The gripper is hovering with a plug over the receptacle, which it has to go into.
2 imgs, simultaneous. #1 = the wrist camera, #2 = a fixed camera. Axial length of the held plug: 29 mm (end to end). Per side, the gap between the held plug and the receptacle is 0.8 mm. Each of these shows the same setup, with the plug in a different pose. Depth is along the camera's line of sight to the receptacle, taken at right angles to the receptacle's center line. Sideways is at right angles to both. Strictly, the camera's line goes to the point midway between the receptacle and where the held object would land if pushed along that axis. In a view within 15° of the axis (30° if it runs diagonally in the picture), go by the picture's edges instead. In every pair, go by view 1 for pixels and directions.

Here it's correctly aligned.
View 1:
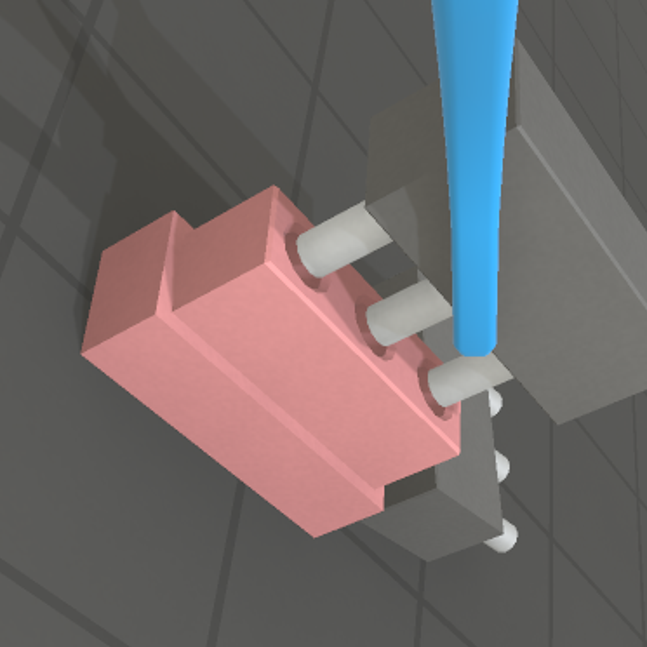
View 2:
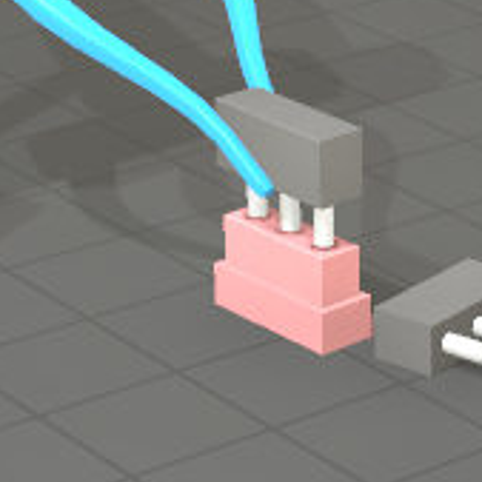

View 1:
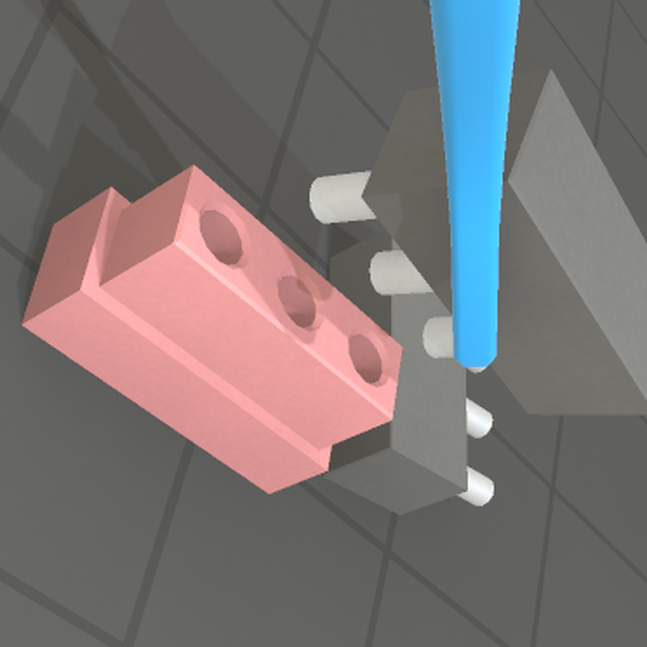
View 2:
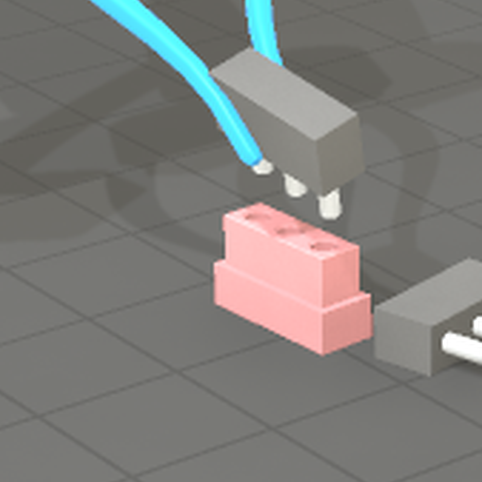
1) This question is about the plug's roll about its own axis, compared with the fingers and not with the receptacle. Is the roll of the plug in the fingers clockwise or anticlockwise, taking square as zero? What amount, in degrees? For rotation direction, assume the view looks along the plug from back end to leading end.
anticlockwise, 2°
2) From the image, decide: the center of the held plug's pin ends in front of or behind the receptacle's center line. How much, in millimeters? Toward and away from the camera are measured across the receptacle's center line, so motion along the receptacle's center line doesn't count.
behind, 1.6 mm
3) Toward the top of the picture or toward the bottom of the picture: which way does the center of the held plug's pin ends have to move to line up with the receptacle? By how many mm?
up, 1.5 mm
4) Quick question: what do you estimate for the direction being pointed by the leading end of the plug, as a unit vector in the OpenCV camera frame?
[-0.83, -0.10, 0.55]

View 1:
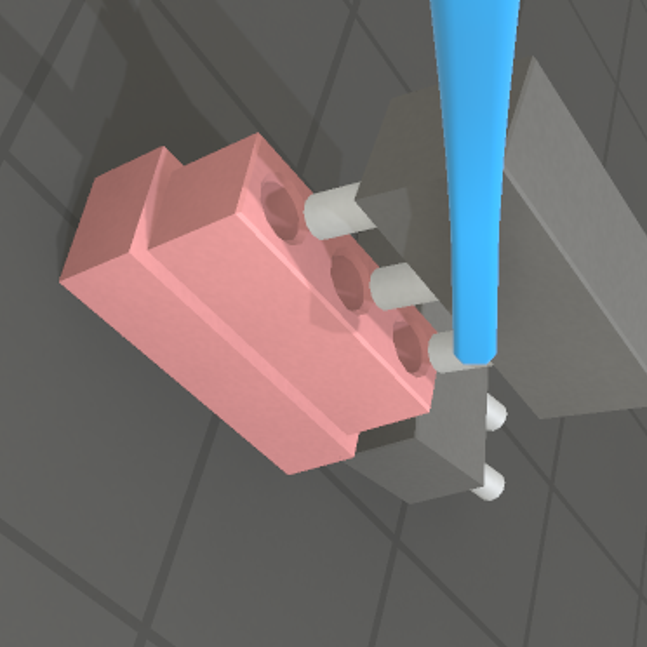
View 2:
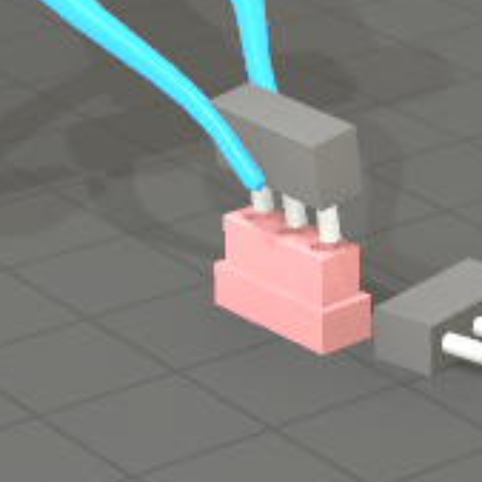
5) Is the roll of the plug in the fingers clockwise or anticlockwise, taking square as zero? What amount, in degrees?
0°
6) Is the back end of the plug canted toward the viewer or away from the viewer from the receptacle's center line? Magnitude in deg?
toward, 6°
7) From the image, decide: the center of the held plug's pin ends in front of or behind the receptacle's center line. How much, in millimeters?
behind, 1.5 mm
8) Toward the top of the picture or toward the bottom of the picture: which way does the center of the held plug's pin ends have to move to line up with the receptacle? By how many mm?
up, 1.9 mm
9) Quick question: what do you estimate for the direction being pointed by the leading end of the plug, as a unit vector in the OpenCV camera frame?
[-0.82, 0.01, 0.57]

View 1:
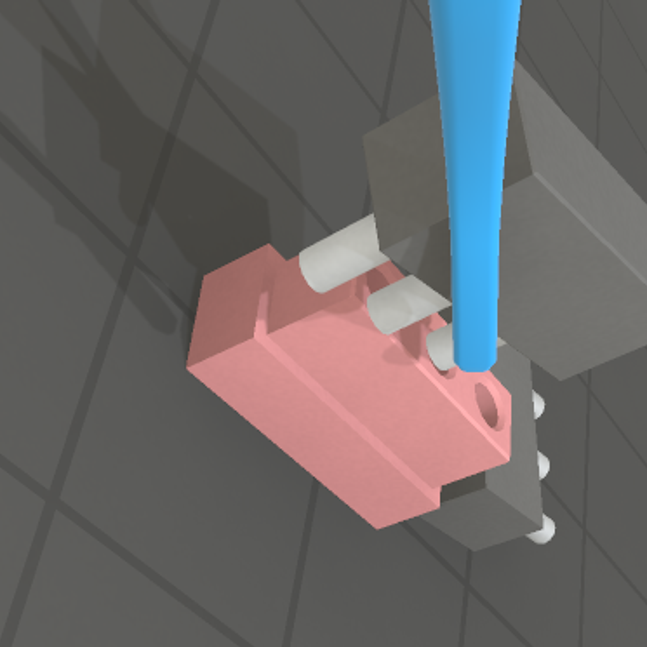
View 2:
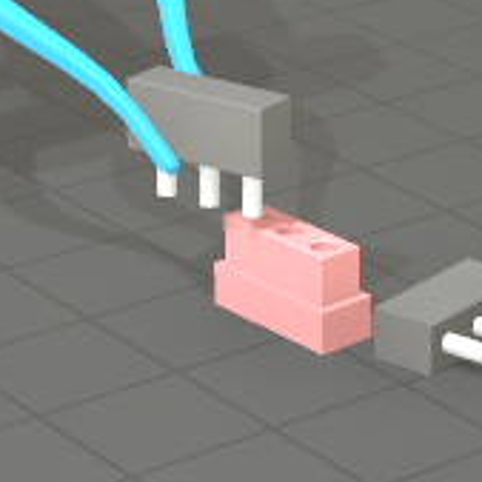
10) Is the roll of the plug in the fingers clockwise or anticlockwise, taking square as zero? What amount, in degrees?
anticlockwise, 17°
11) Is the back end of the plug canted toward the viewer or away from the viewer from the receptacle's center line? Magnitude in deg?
away, 2°
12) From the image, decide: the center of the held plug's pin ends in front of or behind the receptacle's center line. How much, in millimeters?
in front, 19.1 mm
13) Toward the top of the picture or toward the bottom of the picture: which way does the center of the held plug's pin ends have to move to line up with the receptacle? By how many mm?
down, 6.6 mm
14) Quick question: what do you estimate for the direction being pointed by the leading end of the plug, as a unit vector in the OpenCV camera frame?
[-0.84, 0.28, 0.46]
